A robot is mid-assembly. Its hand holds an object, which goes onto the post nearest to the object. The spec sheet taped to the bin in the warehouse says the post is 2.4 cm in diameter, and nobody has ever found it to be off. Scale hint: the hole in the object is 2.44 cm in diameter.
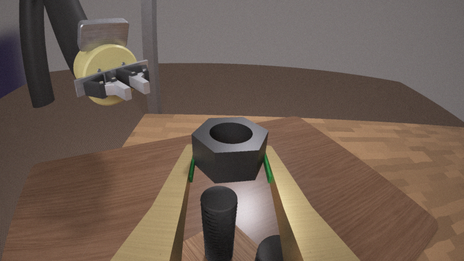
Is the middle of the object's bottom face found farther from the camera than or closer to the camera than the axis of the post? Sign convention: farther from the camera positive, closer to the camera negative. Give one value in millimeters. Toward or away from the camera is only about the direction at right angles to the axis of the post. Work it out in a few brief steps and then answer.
Lower end at (229, 161), post at (219, 197)
Gap along the axis ≈ 20.4 mm
Pushed straight on, it lands at (228, 185)
Its miss has a component of 11.8 px farther from the camera
Scale that way ≈ 1.07 px/mm
Offset = 11.8 / 1.07 = 11.0 mm
Answer: 11.0

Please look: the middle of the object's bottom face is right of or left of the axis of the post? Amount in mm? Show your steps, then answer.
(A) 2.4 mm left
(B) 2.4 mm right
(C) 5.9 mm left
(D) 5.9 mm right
Lower end at (229, 161), post at (219, 197)
Gap along the axis ≈ 20.4 mm
Pushed straight on, it lands at (228, 185)
Its miss has a component of 9.2 px right
Scale that way ≈ 1.55 px/mm
Offset = 9.2 / 1.55 = 5.9 mm
Answer: D

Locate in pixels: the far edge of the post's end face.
(219, 185)

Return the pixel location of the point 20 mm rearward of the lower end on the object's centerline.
(231, 132)

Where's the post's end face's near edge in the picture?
(218, 210)

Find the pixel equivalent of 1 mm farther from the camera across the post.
1.1

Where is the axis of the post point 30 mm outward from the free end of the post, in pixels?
(219, 159)

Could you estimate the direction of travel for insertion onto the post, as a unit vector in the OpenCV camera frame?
[-0.04, 0.88, 0.48]
